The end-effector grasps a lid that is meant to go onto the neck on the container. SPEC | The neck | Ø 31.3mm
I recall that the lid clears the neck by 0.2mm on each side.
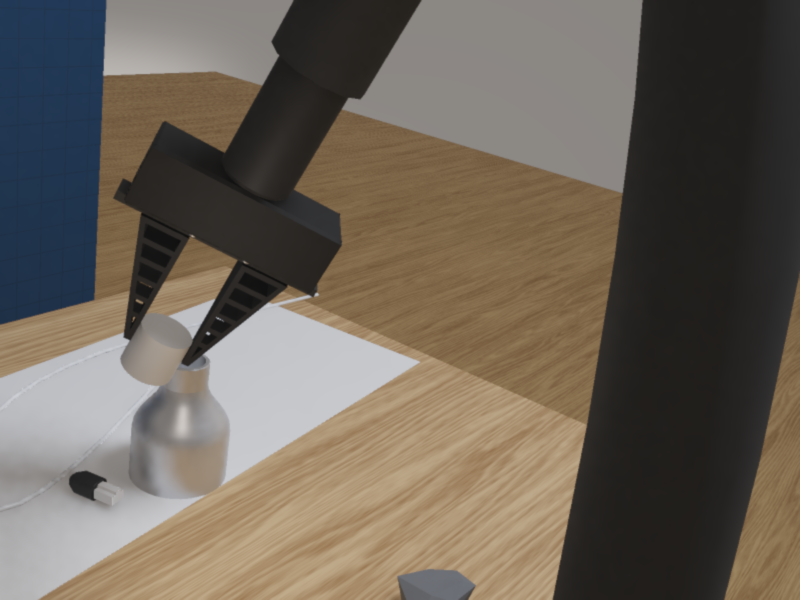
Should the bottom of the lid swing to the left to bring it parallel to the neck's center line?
No
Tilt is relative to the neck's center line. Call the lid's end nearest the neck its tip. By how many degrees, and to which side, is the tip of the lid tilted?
22° to the left
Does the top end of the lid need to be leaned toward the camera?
No
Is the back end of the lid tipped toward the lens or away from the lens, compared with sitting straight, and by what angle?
Toward the lens, 8°
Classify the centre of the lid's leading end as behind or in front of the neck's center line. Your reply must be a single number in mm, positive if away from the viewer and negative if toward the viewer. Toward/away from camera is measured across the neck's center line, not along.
-28.3
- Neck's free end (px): (186, 359)
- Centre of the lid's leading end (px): (145, 367)
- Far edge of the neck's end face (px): (187, 350)
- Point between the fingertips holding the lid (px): (157, 348)
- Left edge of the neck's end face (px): (164, 358)
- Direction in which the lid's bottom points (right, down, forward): [-0.53, 0.77, 0.37]
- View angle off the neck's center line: 64 degrees
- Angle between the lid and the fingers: 0 degrees
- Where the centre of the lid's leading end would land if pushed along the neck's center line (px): (145, 377)
